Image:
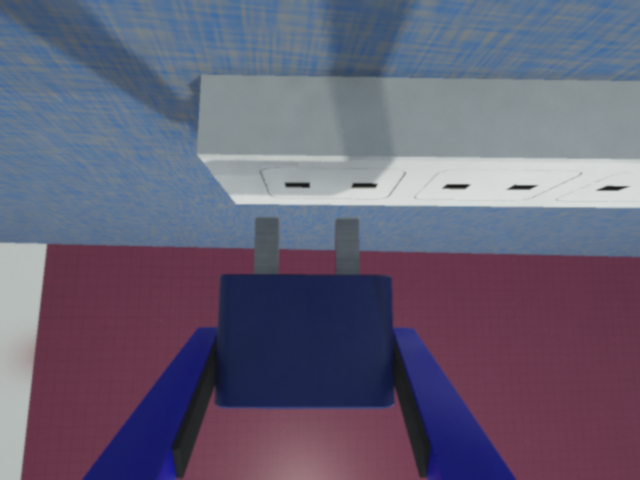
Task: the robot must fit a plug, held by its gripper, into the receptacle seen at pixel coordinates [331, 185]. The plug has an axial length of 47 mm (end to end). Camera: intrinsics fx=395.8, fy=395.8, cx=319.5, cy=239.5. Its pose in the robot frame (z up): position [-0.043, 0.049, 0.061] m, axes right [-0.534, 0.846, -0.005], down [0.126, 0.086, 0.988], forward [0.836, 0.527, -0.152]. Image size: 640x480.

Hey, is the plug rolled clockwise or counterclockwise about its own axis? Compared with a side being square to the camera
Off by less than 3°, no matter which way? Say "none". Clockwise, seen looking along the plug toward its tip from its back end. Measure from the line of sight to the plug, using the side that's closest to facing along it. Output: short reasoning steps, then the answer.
Across its tip, its midline runs from (256, 217) to (358, 218)
Square to the camera, that would run from (256, 217) to (358, 219)
So it's rolled about 1° counterclockwise
Answer: none

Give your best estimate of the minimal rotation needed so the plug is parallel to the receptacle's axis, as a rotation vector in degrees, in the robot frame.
[0, 0, 0]

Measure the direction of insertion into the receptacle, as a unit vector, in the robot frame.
[0.00, 0.00, -1.00]

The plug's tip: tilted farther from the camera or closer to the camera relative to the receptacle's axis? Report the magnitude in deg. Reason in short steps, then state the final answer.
If it were straight, the plug would be seen about 78° from end-on
It's seen about 78° from end-on
Its back end leans 78 - 78 = 0°
Answer: 0°

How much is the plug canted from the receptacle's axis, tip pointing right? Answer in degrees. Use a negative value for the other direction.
0

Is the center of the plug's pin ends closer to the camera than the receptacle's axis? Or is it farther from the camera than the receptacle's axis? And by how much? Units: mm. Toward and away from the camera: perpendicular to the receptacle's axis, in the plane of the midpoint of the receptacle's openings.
18.0 mm closer

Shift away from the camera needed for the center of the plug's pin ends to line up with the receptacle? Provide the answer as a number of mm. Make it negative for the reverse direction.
+18.0

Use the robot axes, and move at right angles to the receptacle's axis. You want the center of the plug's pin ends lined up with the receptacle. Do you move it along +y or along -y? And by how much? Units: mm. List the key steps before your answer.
Move right ≈ 7.1 mm, along [-0.53, 0.85, 0.00]
Move farther from the camera ≈ 18.0 mm, along [0.85, 0.53, 0.00]
y: 7.1 × 0.85 + 18.0 × 0.53 = 15.6 mm
Answer: 15.6 mm +y

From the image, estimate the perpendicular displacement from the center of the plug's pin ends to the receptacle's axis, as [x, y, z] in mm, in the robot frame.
[11.4, 15.6, 0.0]

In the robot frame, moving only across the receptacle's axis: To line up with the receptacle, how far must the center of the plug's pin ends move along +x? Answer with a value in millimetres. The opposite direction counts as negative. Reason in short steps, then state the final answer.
Move right ≈ 7.1 mm, along [-0.53, 0.85, 0.00]
Move farther from the camera ≈ 18.0 mm, along [0.85, 0.53, 0.00]
x: 7.1 × -0.53 + 18.0 × 0.85 = 11.5 mm
Answer: +11.5
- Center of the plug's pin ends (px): (307, 218)
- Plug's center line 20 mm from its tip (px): (306, 290)
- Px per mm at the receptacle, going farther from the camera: 0.9
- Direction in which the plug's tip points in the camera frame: [0.01, -0.99, 0.15]
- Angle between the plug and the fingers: 61°
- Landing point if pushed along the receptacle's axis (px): (307, 167)
